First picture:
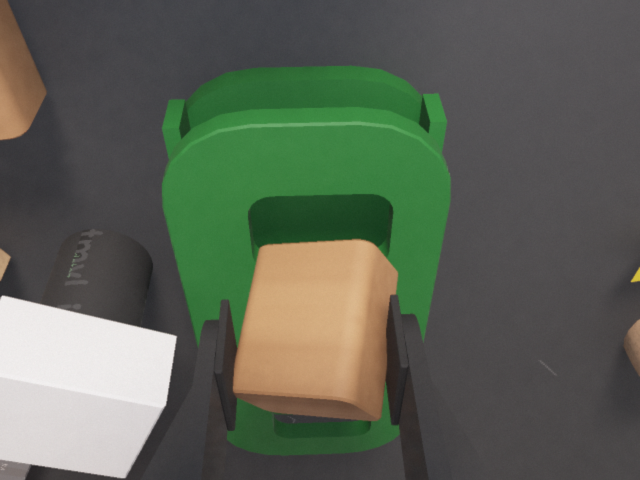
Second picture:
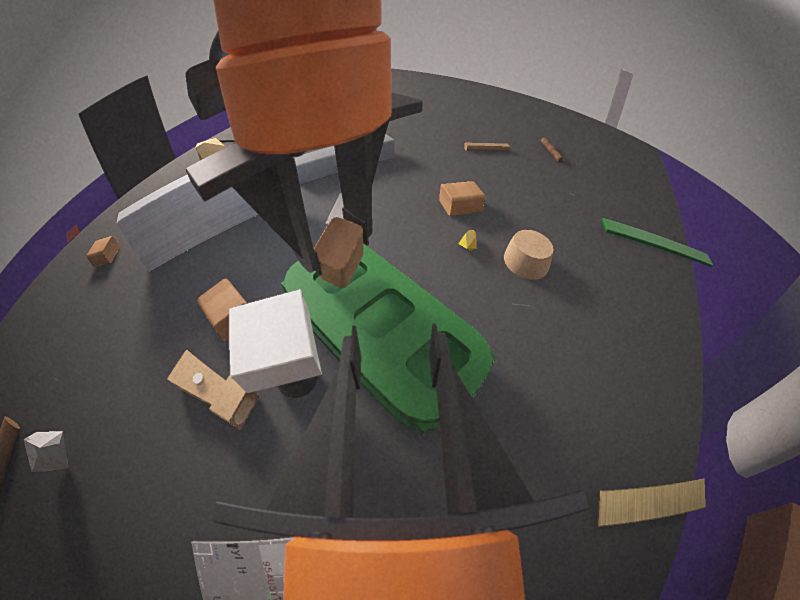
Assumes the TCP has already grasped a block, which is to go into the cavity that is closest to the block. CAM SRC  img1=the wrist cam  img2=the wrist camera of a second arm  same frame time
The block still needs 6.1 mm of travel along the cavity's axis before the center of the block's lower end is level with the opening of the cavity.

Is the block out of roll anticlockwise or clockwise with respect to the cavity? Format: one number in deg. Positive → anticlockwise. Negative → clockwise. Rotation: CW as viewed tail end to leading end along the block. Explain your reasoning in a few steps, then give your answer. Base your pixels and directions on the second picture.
Across its leading end, its midline runs from [328, 258] to [354, 270]
Matched to the cavity, that would run from [332, 254] to [351, 275]
So it's rolled about 24° anticlockwise
Final answer: 24

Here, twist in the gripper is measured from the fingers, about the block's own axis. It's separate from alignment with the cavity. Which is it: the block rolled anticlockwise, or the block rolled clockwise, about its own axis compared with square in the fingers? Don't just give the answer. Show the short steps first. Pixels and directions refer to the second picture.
Across its leading end, its midline runs from [328, 258] to [354, 270]
Square in the fingers, that would run from [332, 254] to [350, 275]
So it's rolled about 26° anticlockwise
Final answer: anticlockwise

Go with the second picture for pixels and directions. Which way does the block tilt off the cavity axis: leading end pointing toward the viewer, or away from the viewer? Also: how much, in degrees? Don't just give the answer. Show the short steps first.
If it were straight, the block would be seen about 45° from end-on
It's seen about 22° from end-on
Its tail end leans 45 - 22 = 23° toward the viewer, so its leading end points away from the viewer
Final answer: 23° away

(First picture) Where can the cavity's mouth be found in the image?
[320, 234]

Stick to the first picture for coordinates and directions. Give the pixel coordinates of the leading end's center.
[328, 260]

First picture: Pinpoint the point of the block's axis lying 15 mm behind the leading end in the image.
[316, 334]

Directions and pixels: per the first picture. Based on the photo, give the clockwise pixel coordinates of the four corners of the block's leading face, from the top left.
[256, 245], [369, 238], [399, 275], [295, 278]

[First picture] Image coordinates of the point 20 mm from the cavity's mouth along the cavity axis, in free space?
[324, 313]

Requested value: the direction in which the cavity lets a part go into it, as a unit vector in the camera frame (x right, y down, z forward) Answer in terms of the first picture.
[-0.03, -0.72, 0.70]

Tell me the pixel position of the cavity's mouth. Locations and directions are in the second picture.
[340, 272]

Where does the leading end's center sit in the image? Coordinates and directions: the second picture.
[341, 264]

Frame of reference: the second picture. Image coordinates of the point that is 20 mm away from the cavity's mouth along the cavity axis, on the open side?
[334, 246]

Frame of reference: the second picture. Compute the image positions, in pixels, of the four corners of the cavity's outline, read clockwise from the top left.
[309, 275], [348, 251], [371, 269], [330, 296]

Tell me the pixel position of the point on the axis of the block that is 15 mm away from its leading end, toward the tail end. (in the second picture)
[339, 253]

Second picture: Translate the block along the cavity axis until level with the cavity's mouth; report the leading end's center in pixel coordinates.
[343, 272]

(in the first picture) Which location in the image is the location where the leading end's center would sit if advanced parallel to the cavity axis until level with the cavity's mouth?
[327, 238]

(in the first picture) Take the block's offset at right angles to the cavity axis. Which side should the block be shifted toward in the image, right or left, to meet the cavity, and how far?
Left, 1.3 mm

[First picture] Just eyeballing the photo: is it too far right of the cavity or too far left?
It's too far right.
